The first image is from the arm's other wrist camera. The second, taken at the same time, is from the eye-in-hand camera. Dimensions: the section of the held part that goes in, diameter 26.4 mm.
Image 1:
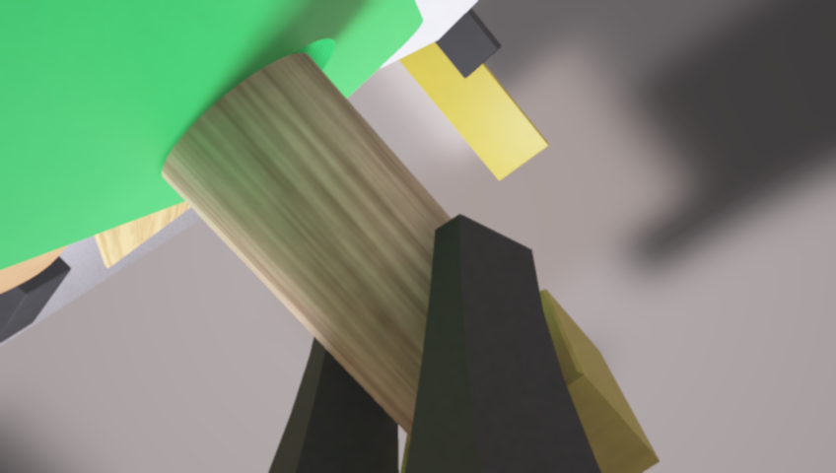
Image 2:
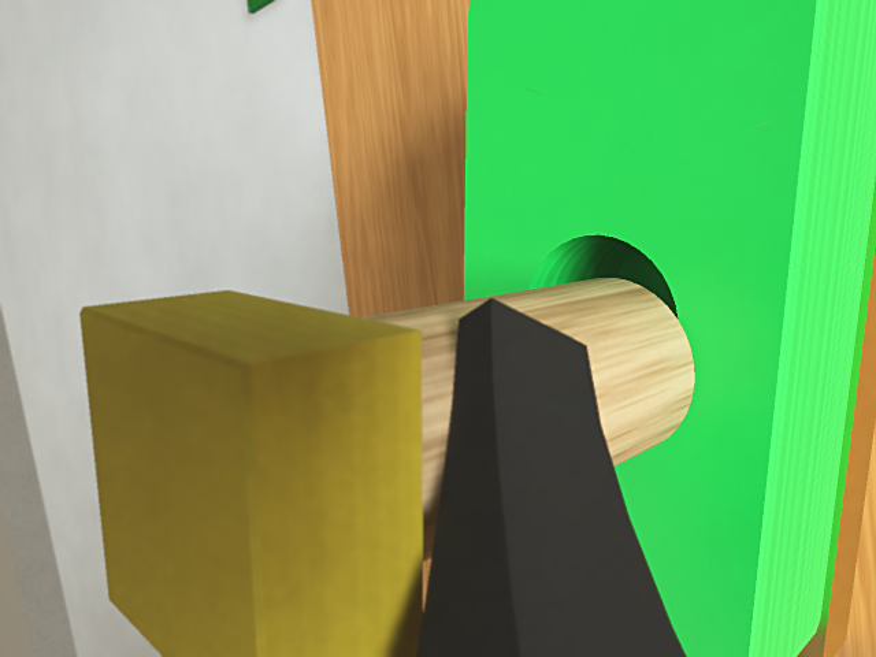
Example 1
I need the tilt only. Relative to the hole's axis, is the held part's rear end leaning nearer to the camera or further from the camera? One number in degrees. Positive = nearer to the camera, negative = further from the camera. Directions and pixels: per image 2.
-0.6
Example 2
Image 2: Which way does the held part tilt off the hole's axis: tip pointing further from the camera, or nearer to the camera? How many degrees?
0.6° nearer
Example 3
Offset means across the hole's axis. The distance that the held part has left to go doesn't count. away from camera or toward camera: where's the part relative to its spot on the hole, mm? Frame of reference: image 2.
toward camera, 0.7 mm
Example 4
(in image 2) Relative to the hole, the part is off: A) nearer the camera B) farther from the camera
A
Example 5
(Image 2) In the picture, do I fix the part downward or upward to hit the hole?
Fix it upward in the picture.
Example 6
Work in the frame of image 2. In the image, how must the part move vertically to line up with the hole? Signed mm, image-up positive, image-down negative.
+6.6 mm
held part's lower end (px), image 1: (239, 118)
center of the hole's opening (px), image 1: (267, 101)
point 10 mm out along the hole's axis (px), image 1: (313, 152)
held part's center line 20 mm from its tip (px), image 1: (335, 223)
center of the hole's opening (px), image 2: (595, 324)
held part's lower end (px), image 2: (610, 365)
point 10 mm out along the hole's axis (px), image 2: (555, 333)
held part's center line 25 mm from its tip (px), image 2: (500, 401)
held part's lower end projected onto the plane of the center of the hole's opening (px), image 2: (611, 365)
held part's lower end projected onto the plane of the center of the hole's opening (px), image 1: (238, 116)
